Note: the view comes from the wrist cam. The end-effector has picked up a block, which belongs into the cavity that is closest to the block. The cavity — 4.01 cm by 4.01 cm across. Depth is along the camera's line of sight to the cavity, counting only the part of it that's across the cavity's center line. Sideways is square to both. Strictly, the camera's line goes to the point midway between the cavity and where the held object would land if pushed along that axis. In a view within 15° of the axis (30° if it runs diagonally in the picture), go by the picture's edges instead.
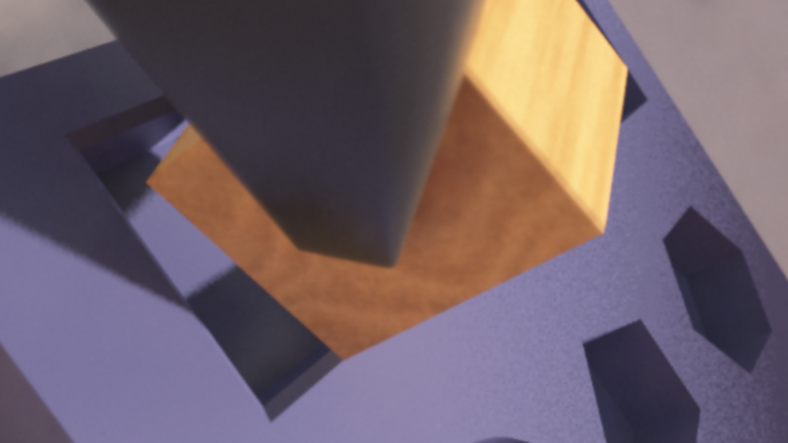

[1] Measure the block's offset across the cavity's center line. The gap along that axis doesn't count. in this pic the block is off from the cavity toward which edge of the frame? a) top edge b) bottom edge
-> a
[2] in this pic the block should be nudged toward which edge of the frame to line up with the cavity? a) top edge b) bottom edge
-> b
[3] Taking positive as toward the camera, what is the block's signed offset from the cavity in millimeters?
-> +1 mm
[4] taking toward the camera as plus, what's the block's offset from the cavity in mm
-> +1 mm
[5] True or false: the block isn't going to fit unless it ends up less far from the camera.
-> False
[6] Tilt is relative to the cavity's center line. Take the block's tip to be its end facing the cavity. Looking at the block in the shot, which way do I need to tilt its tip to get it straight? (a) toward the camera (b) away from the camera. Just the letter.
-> b
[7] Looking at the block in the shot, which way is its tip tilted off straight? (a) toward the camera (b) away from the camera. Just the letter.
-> a
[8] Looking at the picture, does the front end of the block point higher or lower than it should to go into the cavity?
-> higher
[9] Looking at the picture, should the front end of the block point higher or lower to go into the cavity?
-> lower
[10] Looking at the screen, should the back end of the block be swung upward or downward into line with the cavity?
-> upward
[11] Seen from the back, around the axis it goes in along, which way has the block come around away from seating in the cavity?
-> Counterclockwise
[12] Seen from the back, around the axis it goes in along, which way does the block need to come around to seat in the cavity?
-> Clockwise
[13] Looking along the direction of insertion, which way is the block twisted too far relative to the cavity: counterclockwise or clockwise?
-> counterclockwise
